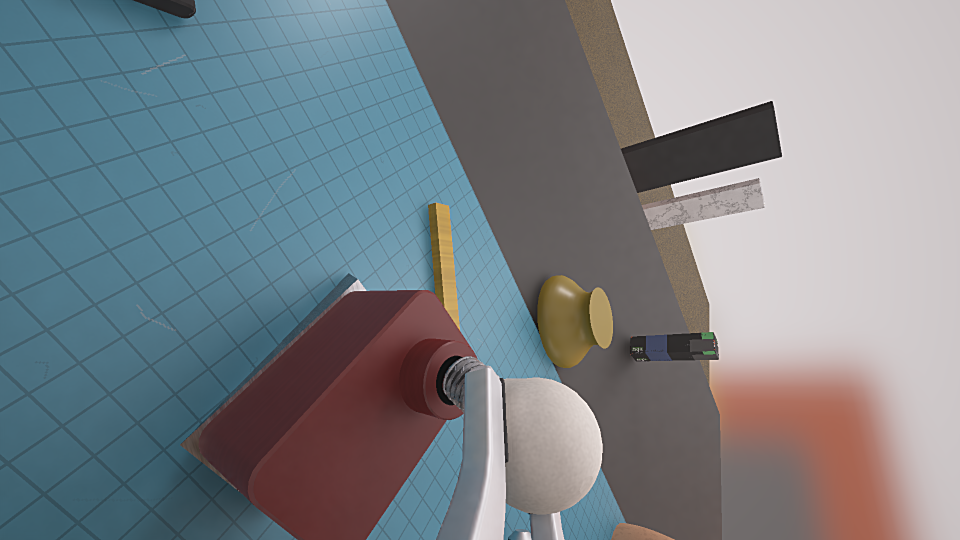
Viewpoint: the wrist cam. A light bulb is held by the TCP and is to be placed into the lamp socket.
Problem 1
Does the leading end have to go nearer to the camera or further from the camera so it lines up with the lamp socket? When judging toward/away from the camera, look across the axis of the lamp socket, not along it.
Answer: Further

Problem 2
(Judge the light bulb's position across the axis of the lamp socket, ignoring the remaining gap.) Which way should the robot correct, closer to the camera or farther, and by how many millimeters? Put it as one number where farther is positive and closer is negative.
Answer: +2 mm

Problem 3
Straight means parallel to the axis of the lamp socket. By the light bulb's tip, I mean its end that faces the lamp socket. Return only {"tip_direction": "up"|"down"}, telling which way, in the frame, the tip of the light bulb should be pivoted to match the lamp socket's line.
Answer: {"tip_direction": "down"}

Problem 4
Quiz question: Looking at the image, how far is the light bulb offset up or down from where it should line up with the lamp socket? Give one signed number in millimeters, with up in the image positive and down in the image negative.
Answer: +1 mm

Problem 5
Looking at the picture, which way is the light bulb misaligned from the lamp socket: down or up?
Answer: Up

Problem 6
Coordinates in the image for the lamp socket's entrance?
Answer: (454, 380)

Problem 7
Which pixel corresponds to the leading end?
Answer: (461, 376)

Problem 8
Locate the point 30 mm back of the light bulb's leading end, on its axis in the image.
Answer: (547, 451)

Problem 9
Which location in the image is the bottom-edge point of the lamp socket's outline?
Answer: (449, 405)

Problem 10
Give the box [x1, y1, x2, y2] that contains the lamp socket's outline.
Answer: [436, 355, 471, 405]

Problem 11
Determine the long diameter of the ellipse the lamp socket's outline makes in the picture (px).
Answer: 50 px

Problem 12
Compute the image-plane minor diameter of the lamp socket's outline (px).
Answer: 35 px

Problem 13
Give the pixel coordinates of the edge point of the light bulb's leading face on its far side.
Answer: (476, 379)

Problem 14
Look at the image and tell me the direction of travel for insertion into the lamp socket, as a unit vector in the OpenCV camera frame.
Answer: [-0.72, 0.04, 0.69]

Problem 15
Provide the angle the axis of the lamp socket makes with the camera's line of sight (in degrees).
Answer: 44°

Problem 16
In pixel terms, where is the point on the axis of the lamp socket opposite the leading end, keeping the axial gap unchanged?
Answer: (465, 382)

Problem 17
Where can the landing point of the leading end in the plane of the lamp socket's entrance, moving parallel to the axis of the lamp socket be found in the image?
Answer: (450, 374)
